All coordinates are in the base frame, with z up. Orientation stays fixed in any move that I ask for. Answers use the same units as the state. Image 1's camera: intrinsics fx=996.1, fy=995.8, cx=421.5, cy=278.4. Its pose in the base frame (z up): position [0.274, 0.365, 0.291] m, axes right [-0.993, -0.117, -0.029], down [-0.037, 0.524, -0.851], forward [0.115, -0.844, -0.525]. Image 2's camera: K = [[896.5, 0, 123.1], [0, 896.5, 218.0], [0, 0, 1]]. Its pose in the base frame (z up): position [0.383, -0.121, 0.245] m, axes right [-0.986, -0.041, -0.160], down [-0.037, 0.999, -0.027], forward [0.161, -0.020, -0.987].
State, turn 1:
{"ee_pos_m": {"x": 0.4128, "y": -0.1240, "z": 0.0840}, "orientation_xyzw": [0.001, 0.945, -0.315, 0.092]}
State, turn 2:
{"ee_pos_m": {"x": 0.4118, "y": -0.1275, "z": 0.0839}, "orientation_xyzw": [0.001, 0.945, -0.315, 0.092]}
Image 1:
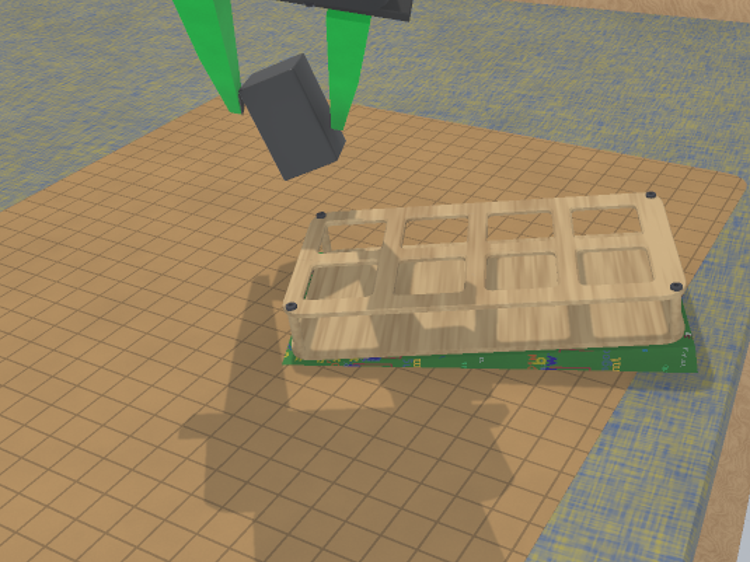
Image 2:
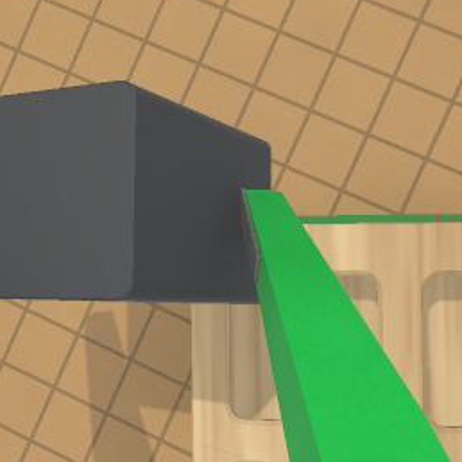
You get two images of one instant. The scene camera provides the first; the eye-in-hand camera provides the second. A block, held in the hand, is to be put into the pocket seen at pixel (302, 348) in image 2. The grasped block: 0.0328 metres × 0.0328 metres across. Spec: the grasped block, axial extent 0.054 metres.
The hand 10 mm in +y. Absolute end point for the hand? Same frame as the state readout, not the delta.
{"x": 0.4118, "y": -0.1175, "z": 0.0839}
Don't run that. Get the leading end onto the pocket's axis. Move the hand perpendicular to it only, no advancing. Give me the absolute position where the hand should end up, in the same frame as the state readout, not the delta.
{"x": 0.3909, "y": -0.0994, "z": 0.0854}
